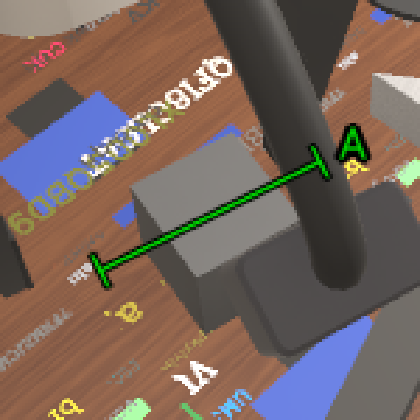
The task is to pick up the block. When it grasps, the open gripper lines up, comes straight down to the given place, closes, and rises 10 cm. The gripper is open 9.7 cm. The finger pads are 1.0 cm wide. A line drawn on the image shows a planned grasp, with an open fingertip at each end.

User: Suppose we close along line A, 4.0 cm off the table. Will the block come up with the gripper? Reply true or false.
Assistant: true
